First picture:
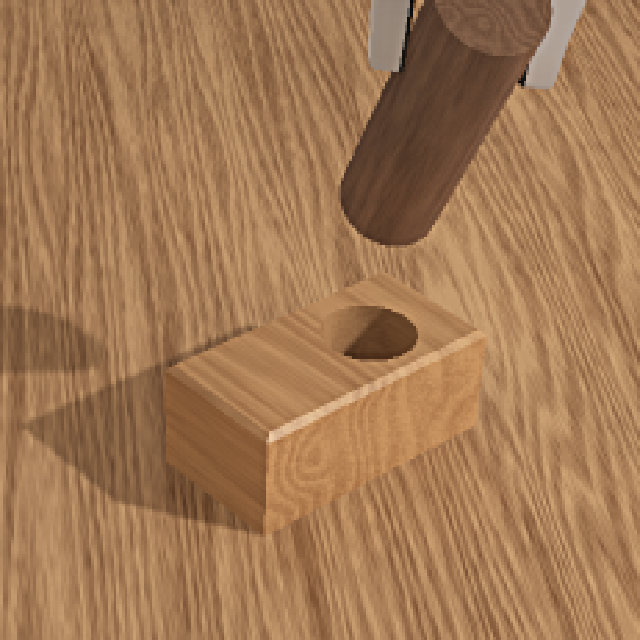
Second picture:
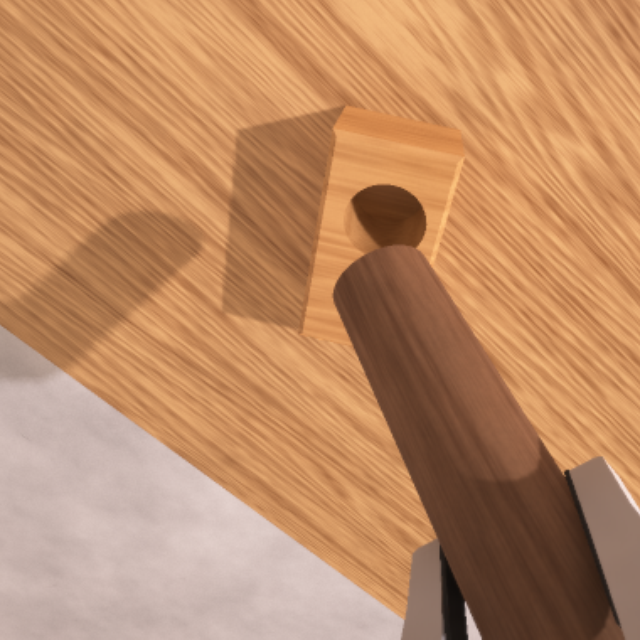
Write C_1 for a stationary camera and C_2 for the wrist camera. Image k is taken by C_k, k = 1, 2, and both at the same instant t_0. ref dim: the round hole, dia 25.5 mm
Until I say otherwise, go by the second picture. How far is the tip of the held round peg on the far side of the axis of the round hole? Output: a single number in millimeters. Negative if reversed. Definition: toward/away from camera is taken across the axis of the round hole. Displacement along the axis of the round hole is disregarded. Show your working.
The second picture: tip at (381, 283), round hole at (384, 223)
The first picture: tip at (389, 199), round hole at (368, 332)
Let g be the gap along the axis, d the offset away from the second picture's camera, and s the offset to the right in the second picture
s ≈ 1.8 mm
In the second picture it looks 14.6 mm out along the axis: 0.43 g + 0.9 d - 0.01 s = 14.6
In the first picture it looks 32.0 mm out along the axis: 0.84 g - 0.41 d - 0.36 s = 32.0
Solving: g = 37.9 mm, d = -1.9 mm
Final answer: -1.9
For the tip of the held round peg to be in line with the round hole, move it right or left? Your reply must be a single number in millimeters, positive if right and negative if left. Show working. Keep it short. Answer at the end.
Tip at (381, 283), round hole at (384, 223)
Gap along the axis ≈ 38.0 mm
Pushed straight in, it lands at (391, 218)
Its miss has a component of 5.7 px right
Scale that way ≈ 3.27 px/mm
Offset = 5.7 / 3.27 = 1.7 mm
Final answer: -1.7
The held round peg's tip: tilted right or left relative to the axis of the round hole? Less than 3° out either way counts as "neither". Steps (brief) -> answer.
Tip at (381, 283)
50 mm back along its center line: (483, 475)
If it were straight, that would be at (356, 438)
The difference has a component of 140.1 px right
At about 5.73 px/mm, that's 140.1 / 5.73 = 24.5 mm
Its tail end leans asin(24.5 / 50) = 29° that way, so its tip points left
Final answer: Left
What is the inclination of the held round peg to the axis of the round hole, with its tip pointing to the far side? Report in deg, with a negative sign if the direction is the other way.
-16
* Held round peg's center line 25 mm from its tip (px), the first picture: (417, 145)
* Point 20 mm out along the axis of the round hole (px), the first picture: (374, 264)
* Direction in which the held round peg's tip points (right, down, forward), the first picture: [-0.24, 0.25, 0.94]
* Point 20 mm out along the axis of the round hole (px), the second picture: (379, 253)
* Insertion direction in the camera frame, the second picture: [0.12, -0.44, 0.89]
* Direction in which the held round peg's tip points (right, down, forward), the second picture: [-0.35, -0.66, 0.67]
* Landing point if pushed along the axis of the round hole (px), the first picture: (378, 332)
